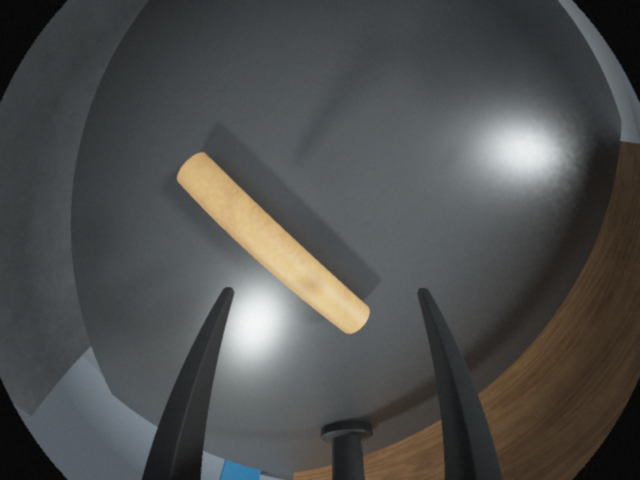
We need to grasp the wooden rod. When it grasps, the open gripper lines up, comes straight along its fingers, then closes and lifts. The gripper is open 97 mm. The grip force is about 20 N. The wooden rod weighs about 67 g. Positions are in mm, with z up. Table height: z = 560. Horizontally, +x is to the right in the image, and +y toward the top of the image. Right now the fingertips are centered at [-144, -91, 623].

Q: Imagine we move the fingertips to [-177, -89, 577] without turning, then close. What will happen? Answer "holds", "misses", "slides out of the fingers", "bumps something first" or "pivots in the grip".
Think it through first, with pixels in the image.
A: Open fingertips: [217, 252] and [348, 253]
Their height above the table: 17 mm
Way in: clear.
The fingers overlap it by 13 mm from their tips.
They meet a corner or a slope.
That's too steep for friction to hold.
Answer: slides out of the fingers

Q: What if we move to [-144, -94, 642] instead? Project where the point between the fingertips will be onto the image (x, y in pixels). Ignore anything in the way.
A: [325, 323]

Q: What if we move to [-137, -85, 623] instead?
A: [340, 283]
